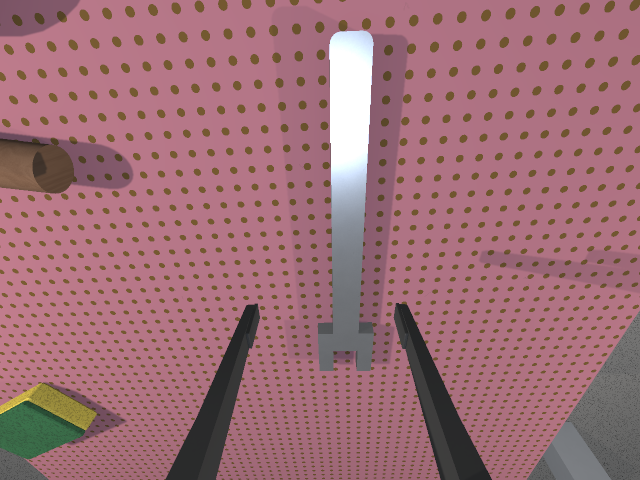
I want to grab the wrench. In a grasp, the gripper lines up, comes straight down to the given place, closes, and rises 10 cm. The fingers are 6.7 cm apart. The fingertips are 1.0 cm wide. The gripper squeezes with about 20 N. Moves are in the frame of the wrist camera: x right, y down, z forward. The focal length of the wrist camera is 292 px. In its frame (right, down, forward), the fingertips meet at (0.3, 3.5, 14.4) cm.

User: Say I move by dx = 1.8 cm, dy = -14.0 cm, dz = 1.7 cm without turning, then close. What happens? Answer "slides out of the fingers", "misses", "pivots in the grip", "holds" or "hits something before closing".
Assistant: pivots in the grip

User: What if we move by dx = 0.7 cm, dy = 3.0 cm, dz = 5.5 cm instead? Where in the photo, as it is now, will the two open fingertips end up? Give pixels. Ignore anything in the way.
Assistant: (285, 335) and (383, 335)

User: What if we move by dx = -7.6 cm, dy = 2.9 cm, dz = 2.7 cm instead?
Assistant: (140, 347) and (253, 347)
